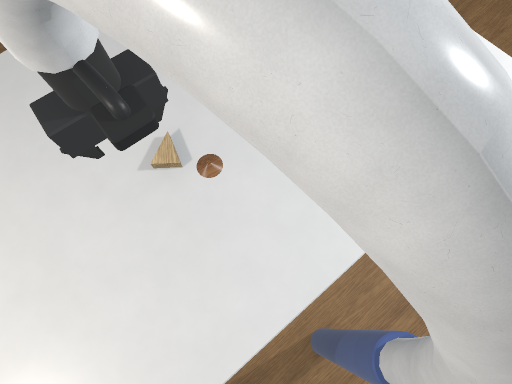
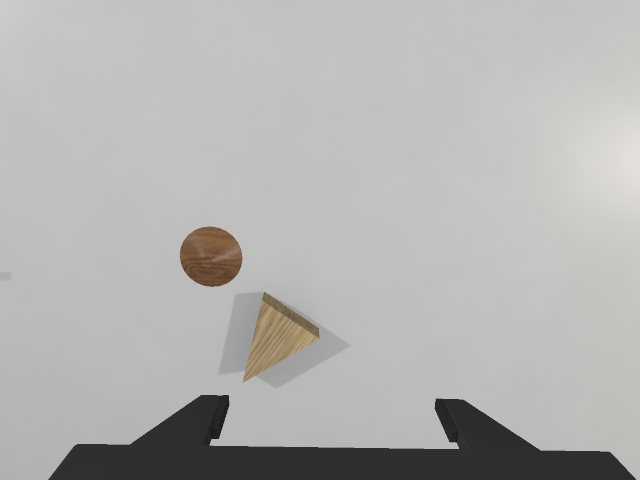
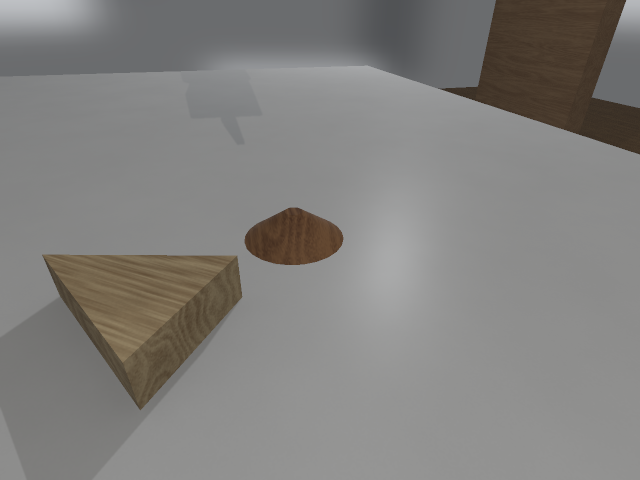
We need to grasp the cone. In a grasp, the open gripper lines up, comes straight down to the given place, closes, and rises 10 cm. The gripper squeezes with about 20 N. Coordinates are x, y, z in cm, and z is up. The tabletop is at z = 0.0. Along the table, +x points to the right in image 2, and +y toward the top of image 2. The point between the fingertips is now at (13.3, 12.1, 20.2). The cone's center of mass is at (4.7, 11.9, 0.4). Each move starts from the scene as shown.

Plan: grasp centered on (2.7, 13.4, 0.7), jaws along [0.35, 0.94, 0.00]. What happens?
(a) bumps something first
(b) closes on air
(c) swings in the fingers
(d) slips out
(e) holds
b

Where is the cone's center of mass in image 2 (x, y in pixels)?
(209, 258)

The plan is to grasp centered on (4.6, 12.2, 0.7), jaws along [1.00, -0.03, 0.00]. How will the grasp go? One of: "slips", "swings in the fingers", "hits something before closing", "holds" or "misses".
slips
